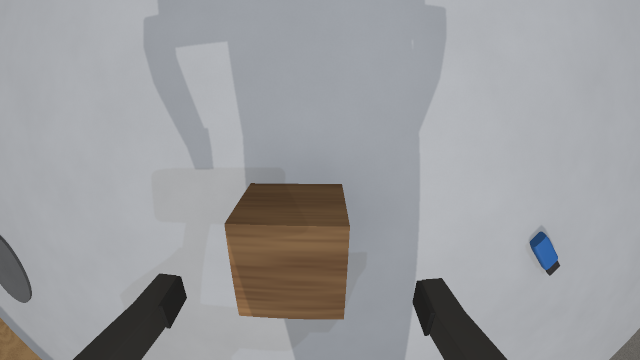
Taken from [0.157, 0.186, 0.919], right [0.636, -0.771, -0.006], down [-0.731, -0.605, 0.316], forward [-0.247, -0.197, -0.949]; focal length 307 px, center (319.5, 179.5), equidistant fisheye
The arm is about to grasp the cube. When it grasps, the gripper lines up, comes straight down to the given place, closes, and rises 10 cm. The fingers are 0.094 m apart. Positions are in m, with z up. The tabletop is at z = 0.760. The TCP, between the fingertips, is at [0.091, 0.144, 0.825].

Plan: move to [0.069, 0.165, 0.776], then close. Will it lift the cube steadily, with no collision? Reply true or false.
false

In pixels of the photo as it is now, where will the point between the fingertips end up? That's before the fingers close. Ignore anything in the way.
[248, 238]

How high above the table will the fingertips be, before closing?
0.016 m

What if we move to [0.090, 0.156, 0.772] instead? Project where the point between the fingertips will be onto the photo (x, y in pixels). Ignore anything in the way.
[283, 218]

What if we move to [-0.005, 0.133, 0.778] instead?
[229, 336]
